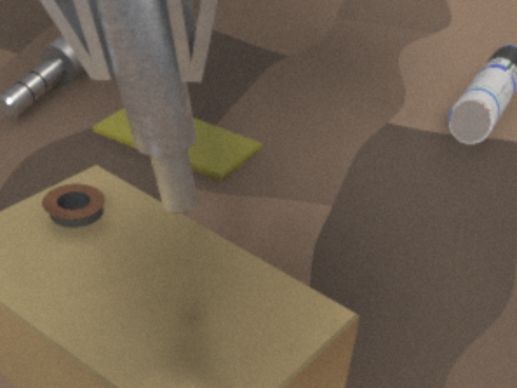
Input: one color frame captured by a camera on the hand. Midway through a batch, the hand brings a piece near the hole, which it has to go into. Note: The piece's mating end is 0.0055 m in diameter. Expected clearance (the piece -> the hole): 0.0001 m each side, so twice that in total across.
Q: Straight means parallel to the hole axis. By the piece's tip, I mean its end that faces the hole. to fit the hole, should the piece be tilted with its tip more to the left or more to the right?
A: left

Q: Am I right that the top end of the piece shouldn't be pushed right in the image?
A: No

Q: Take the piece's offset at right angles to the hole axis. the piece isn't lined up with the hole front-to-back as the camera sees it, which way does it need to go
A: back, away from the camera

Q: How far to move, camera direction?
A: 18 mm away from the camera.

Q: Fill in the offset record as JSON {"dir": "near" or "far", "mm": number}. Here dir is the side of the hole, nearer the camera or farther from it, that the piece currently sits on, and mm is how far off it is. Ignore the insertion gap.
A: {"dir": "near", "mm": 18}

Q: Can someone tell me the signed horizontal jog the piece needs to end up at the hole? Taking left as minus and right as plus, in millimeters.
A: -17 mm
